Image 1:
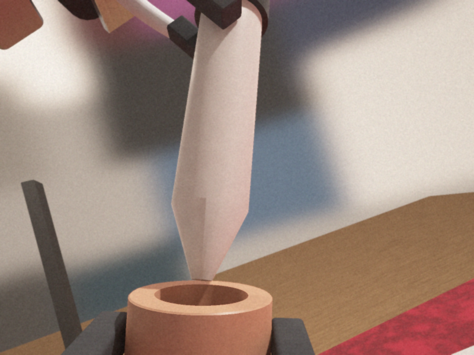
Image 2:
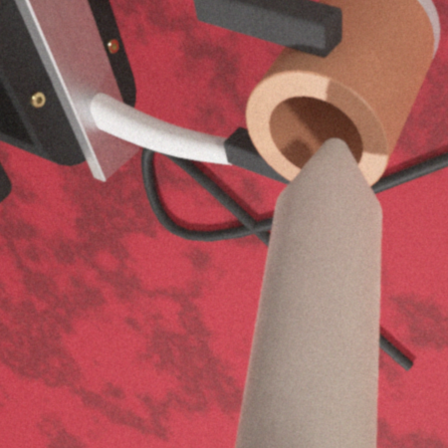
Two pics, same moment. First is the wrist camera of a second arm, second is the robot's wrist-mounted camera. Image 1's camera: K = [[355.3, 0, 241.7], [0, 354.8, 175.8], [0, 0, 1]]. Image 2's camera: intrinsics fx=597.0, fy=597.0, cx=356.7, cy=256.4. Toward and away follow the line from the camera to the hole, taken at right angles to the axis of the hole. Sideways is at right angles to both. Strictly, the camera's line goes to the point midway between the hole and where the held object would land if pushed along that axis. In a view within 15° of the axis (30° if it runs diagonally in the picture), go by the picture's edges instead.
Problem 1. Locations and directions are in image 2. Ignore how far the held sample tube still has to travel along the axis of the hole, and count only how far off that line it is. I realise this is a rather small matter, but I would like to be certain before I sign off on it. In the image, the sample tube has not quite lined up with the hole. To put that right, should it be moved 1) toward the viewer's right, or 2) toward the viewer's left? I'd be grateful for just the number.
2

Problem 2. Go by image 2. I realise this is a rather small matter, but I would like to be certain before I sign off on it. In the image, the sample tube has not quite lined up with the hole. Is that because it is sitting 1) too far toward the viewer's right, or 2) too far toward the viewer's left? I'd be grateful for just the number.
1

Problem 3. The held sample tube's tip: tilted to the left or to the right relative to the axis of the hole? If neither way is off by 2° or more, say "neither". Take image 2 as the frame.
Left

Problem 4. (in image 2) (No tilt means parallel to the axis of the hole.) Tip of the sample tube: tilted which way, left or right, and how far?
15° to the left

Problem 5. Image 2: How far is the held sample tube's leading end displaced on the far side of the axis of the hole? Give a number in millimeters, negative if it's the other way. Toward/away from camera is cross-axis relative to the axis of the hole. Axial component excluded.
-3

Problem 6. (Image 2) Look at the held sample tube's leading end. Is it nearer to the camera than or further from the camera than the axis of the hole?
Nearer
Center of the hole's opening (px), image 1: (201, 293)
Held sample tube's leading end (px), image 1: (201, 280)
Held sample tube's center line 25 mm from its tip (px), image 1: (210, 203)
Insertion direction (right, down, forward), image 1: [-0.04, 0.99, -0.10]
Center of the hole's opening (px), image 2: (315, 139)
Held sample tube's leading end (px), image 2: (335, 147)
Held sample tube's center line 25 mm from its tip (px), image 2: (328, 219)
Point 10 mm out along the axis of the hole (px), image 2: (302, 162)
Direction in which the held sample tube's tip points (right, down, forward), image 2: [0.04, -0.80, 0.60]
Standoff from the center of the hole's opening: 3 mm
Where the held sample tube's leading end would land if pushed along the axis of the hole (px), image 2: (338, 141)
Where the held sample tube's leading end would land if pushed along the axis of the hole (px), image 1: (201, 288)

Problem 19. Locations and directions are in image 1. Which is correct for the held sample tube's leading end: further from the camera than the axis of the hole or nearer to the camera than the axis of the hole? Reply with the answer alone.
Further

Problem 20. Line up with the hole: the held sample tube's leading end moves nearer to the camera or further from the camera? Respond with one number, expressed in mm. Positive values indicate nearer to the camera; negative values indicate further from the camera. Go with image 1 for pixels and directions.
7
